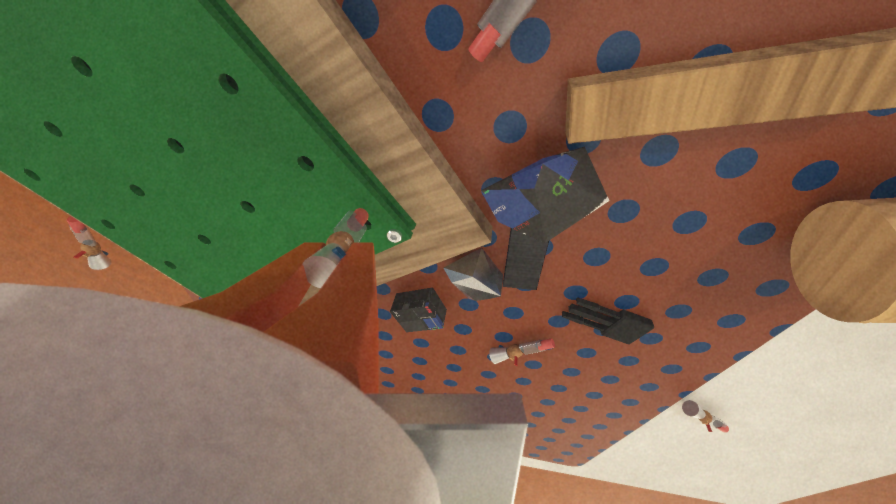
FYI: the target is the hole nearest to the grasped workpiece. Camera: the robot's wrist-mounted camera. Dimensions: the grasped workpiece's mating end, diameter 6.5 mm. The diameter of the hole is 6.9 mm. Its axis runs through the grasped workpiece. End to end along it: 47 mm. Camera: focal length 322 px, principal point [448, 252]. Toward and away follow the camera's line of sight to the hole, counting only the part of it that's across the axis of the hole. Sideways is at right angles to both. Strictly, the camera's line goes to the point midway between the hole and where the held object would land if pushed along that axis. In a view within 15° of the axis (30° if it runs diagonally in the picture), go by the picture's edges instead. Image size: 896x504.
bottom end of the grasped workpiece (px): [361, 214]
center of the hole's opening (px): [364, 224]
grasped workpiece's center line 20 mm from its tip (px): [347, 234]
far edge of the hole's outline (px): [361, 229]
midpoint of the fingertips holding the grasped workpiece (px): [340, 249]
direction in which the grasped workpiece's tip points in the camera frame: [0.03, -0.48, 0.87]
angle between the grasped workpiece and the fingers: 2.1 deg
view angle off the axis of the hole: 44.6 deg
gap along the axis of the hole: 3.5 mm
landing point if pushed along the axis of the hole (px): [364, 210]
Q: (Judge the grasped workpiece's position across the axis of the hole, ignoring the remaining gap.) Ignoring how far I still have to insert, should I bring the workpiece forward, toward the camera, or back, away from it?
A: I should bring it back.
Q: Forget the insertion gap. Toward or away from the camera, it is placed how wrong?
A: Too much toward the camera
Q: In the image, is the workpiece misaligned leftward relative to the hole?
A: Yes
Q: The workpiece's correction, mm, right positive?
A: 3.3 mm
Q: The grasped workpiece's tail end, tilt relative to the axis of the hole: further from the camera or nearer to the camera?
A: nearer
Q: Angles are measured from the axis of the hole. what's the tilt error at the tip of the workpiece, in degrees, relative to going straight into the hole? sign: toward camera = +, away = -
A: -15.7°
